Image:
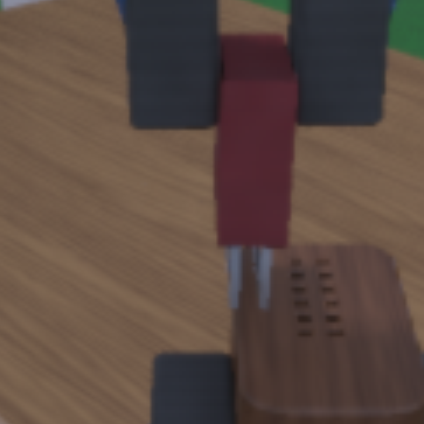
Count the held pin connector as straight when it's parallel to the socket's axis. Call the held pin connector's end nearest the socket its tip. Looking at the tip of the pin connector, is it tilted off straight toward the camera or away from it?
Toward
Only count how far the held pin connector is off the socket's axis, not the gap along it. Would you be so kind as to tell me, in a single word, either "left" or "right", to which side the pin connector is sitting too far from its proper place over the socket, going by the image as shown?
left
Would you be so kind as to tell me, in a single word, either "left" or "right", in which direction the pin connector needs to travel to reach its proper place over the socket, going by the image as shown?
right
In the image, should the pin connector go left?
No
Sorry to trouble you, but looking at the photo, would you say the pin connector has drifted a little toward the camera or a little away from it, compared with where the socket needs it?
away
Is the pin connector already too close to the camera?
No
